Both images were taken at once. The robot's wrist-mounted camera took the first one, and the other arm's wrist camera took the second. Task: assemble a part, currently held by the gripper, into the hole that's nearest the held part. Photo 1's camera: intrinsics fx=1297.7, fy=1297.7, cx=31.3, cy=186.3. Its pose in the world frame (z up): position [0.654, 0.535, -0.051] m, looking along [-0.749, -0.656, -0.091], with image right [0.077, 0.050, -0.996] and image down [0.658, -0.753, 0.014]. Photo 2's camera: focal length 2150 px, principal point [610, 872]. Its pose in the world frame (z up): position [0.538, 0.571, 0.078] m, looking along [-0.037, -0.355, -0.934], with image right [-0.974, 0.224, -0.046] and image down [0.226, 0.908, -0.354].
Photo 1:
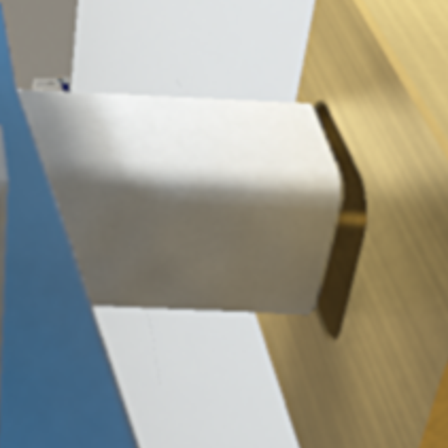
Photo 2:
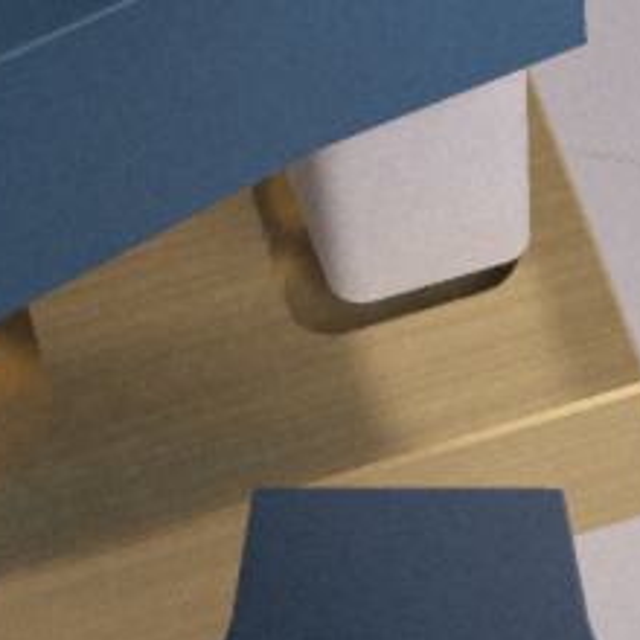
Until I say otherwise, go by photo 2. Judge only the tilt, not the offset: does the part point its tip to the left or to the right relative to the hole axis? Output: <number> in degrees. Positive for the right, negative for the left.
-3

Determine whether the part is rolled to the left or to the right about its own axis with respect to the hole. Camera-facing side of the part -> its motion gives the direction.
right

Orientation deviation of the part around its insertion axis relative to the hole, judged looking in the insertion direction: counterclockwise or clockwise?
counterclockwise

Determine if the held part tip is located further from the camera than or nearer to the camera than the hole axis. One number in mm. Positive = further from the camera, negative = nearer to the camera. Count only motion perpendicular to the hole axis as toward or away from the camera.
0

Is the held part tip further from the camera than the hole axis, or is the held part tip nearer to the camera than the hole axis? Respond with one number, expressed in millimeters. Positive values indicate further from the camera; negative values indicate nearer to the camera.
0

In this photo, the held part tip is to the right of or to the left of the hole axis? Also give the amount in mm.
right, 3 mm

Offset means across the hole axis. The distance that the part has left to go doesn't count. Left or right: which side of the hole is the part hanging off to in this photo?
right

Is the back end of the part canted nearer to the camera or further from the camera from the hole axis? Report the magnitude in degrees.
nearer, 1°
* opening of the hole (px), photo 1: [325, 220]
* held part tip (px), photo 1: [311, 208]
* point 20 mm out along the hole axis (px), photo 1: [167, 222]
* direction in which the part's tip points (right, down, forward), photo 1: [1.00, 0.04, 0.06]
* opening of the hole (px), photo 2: [383, 217]
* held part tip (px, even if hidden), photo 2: [407, 201]
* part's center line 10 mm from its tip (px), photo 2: [399, 136]
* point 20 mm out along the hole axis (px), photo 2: [352, 80]
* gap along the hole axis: 1 mm
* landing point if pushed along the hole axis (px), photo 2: [408, 208]
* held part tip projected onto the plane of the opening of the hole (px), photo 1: [319, 208]

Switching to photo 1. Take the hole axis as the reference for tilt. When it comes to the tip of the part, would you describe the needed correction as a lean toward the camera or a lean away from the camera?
Away

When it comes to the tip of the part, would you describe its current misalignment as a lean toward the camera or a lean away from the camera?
Toward

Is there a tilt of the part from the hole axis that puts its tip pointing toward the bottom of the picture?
yes
